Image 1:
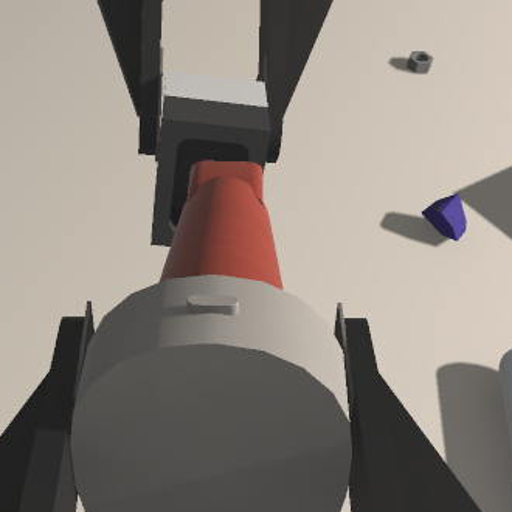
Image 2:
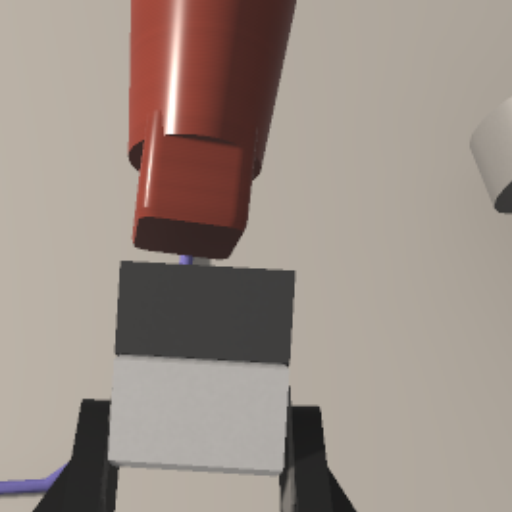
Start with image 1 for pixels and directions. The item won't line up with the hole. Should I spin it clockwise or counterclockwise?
Spin it 7° clockwise.
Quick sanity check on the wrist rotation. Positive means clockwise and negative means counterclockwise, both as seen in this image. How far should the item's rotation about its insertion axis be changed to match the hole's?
7°
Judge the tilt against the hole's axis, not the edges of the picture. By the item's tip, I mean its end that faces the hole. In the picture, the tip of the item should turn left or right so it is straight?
left
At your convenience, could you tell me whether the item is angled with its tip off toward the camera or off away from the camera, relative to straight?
Toward
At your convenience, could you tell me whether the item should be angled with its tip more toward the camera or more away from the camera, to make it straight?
Away
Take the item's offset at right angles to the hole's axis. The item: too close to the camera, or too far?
Too far
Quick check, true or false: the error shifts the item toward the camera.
False
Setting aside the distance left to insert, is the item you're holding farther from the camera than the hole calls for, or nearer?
Farther
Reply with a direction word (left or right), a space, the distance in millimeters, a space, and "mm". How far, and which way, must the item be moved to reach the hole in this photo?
left 3.4 mm
